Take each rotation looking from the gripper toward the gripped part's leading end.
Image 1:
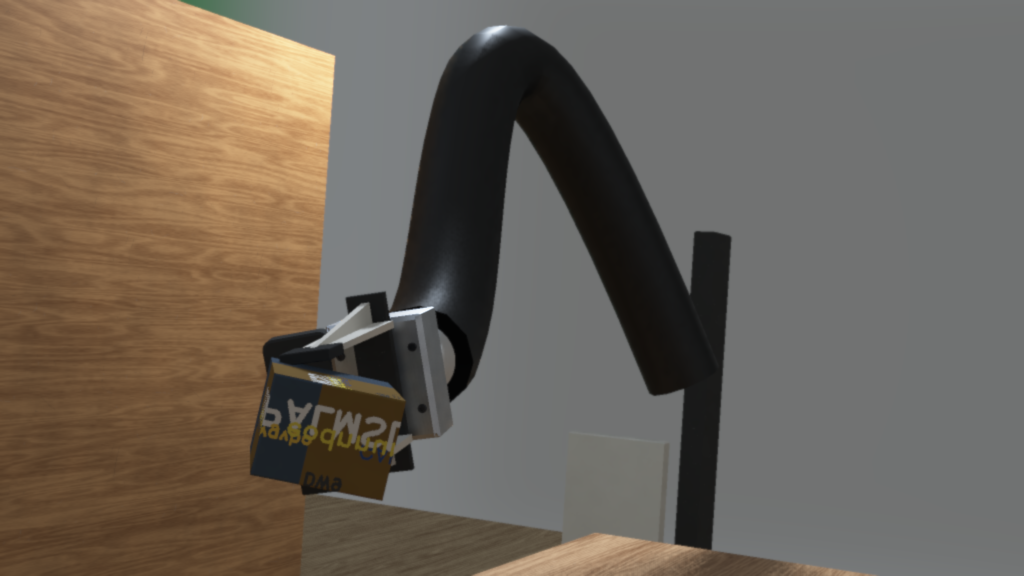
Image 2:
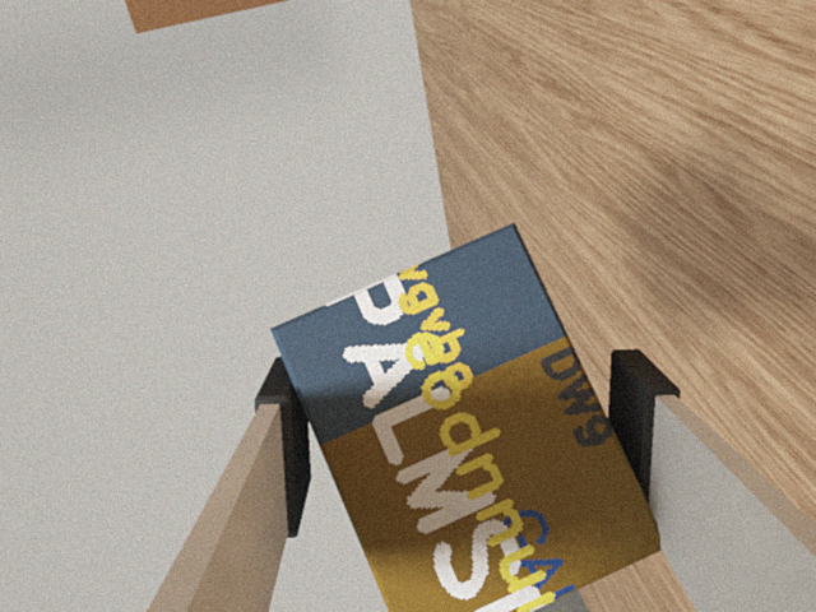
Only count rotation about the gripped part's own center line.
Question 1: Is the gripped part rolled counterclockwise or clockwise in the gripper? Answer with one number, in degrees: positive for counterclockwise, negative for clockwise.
+23
